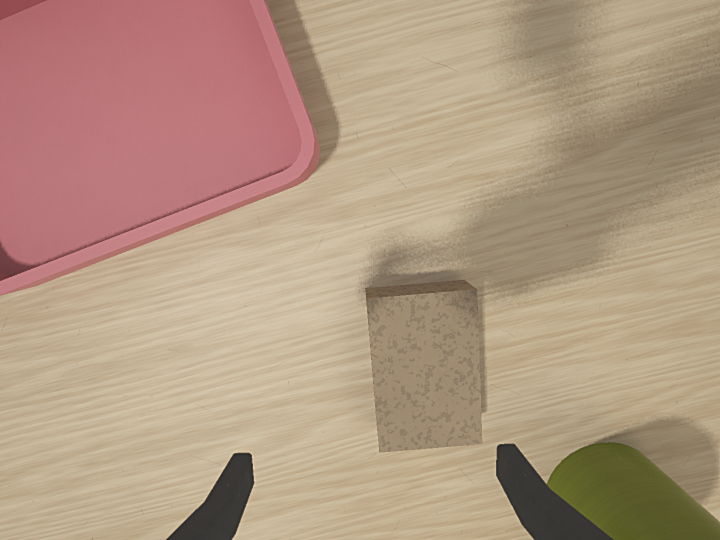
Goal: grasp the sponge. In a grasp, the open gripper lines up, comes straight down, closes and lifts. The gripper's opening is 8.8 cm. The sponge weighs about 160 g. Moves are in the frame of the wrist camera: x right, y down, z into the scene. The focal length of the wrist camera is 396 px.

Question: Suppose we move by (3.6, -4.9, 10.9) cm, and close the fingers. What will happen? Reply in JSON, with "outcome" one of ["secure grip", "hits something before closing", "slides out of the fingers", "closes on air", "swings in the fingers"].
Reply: {"outcome": "secure grip"}
